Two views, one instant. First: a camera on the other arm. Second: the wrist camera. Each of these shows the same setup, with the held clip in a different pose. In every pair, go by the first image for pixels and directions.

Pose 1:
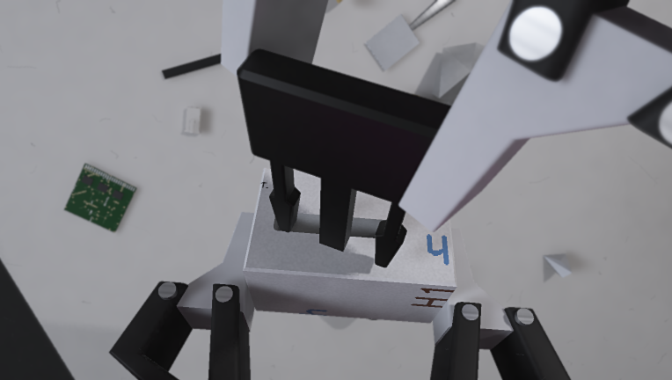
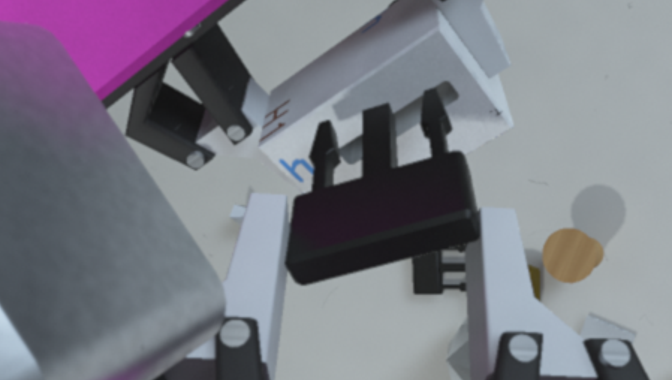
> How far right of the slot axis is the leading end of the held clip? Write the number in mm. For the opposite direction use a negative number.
0.0

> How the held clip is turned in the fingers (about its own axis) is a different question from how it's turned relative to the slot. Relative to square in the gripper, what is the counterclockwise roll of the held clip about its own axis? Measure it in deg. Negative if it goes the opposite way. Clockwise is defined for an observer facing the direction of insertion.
23

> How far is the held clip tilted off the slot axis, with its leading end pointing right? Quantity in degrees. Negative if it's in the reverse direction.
0

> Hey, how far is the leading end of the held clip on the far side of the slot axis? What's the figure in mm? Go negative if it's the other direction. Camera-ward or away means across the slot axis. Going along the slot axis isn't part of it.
-7.6

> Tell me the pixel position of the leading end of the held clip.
x=334, y=240

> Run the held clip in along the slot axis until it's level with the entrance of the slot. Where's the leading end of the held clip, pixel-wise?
x=333, y=249

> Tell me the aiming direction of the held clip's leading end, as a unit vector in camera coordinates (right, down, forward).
[-0.06, 0.55, 0.83]

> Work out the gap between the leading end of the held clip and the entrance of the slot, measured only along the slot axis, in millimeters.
5.0

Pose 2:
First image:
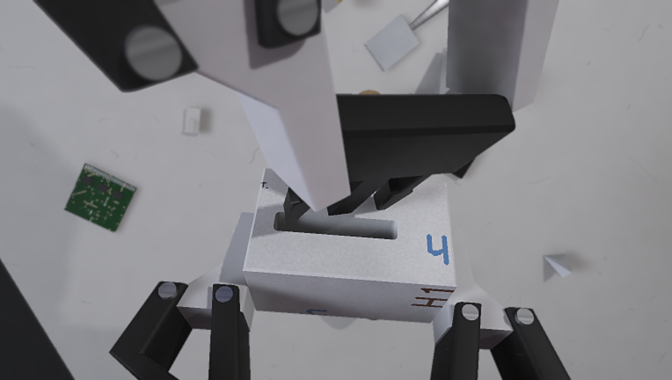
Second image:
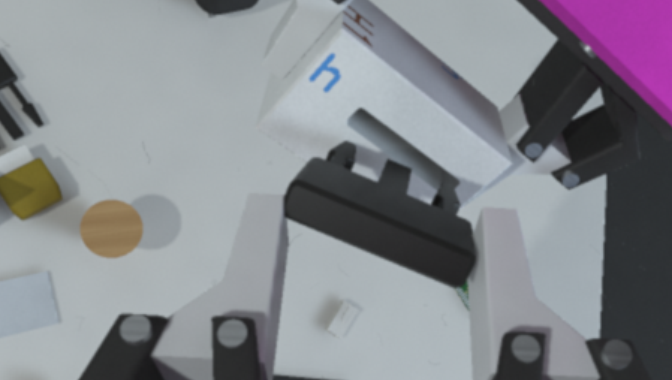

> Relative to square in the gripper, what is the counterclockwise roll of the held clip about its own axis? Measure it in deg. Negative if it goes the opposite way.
-18

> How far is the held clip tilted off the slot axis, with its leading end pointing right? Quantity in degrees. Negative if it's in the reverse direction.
-17

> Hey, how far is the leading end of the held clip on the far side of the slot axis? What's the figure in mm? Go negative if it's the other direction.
3.6

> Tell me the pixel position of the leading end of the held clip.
x=337, y=206

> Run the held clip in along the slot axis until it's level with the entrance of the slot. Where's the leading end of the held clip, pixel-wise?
x=336, y=214

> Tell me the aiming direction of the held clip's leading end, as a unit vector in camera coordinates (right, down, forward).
[-0.34, 0.31, 0.89]

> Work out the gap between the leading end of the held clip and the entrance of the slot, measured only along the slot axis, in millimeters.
4.2

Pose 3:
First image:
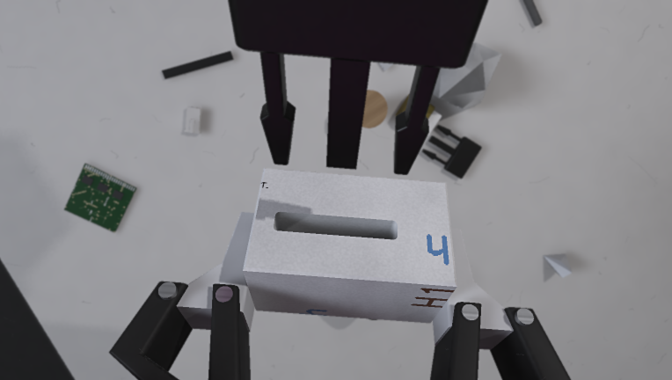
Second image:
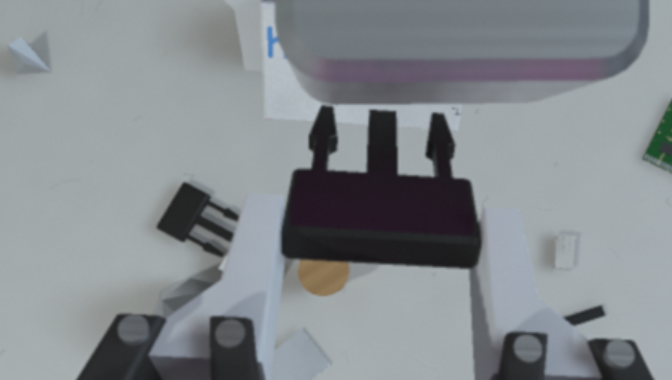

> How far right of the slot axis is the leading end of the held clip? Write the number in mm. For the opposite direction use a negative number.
0.0

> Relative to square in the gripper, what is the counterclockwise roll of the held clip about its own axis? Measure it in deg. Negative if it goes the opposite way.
0

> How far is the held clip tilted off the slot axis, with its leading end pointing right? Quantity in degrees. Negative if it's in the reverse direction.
0

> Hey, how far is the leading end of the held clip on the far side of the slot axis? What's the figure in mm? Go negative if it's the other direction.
0.0

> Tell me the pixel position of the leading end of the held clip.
x=341, y=161

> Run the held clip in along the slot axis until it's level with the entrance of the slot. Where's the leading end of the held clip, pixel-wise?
x=336, y=225

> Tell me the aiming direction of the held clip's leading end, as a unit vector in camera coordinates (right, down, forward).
[-0.06, 0.55, 0.83]

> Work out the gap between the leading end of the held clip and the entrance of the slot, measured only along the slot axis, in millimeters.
27.7

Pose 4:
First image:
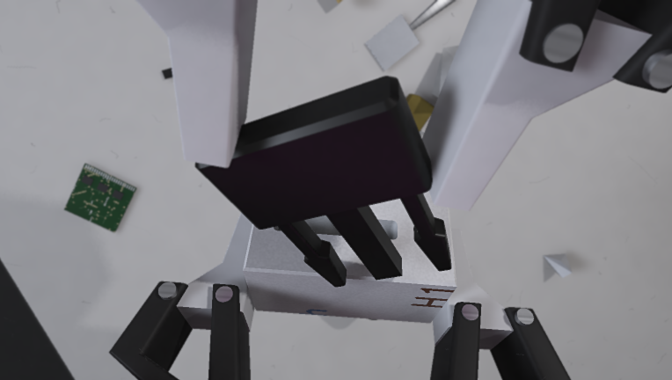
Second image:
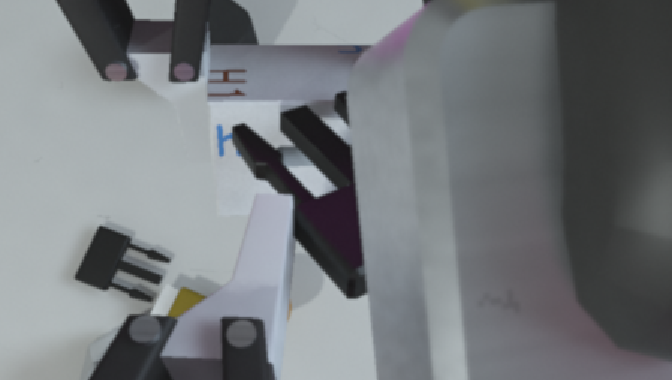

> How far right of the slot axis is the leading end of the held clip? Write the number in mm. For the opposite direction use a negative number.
15.9

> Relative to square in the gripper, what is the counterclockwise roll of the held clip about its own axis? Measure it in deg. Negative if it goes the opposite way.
-2

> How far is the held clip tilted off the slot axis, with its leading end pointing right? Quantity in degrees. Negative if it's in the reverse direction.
29

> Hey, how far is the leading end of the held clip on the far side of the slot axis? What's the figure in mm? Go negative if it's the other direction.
-13.8

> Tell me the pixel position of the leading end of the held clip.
x=389, y=269

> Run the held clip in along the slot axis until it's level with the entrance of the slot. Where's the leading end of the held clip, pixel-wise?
x=385, y=282

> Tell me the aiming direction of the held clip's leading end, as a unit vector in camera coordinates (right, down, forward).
[0.41, 0.58, 0.70]

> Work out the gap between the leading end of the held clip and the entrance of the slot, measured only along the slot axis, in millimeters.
7.3

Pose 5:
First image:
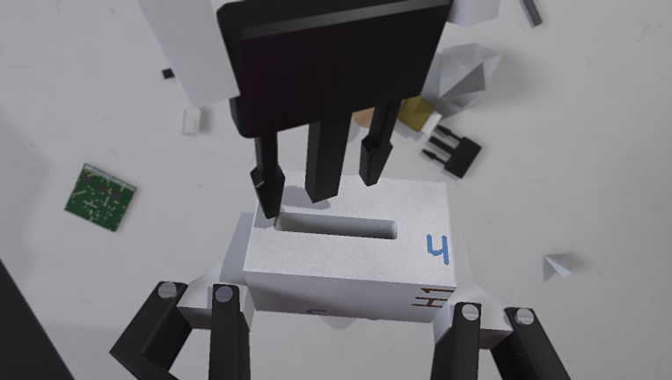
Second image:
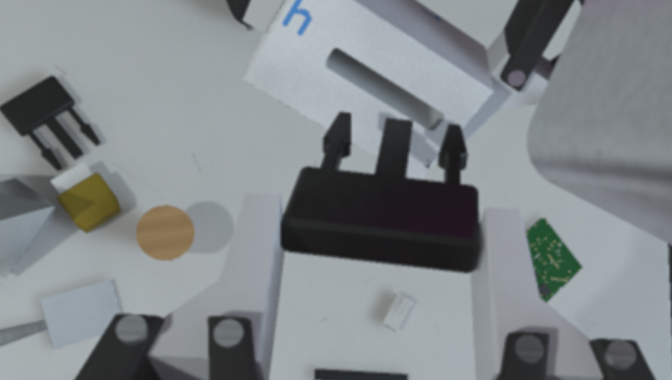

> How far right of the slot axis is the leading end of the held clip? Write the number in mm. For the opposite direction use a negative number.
-4.5

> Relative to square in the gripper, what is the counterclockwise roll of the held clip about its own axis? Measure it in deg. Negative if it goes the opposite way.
0

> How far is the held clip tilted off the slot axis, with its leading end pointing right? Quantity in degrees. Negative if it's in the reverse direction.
-3

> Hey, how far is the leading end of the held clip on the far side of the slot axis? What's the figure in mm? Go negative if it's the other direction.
-0.2

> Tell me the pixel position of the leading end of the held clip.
x=320, y=192

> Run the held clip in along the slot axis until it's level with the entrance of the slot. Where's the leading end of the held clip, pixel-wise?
x=320, y=225

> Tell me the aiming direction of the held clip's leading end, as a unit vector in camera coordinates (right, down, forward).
[-0.12, 0.54, 0.83]

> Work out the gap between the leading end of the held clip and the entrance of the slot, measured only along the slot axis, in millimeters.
15.4

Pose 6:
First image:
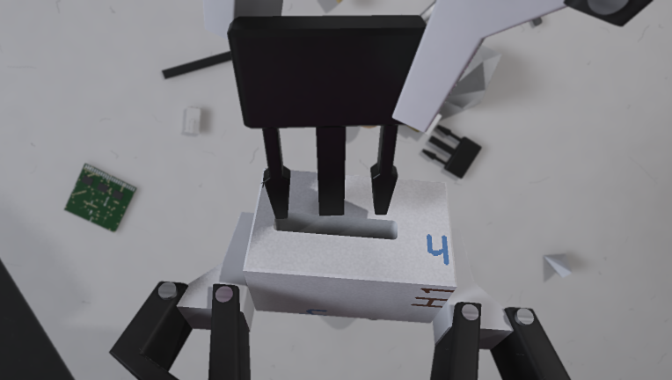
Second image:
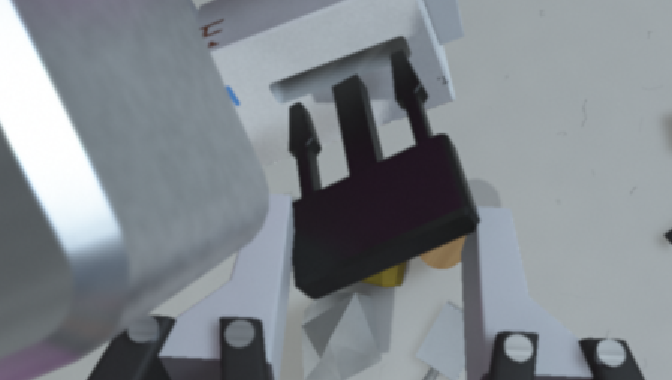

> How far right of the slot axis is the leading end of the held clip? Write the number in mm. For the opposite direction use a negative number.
-1.6

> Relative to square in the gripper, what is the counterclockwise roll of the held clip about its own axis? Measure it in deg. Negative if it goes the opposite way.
30

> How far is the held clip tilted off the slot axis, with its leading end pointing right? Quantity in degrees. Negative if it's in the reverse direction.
3

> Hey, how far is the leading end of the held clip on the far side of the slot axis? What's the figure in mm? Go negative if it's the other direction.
1.5

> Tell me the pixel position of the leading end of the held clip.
x=331, y=210

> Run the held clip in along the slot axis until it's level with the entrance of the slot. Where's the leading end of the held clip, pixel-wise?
x=330, y=220

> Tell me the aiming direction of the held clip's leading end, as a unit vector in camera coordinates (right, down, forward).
[-0.02, 0.70, 0.71]

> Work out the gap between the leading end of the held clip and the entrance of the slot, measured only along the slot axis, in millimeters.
5.3
